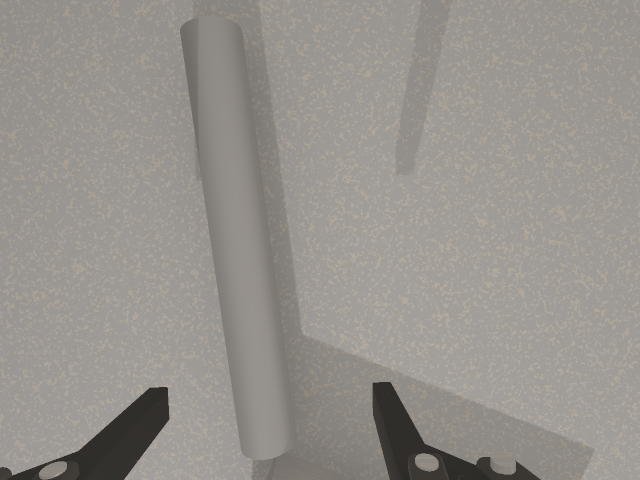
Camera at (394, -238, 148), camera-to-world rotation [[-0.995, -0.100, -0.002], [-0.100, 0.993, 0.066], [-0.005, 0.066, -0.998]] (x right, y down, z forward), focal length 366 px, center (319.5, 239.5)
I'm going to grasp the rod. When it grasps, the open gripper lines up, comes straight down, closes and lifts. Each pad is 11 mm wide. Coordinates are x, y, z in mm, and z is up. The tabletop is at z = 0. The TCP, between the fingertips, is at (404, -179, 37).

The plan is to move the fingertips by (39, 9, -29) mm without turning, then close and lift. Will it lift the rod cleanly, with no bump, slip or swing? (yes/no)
no
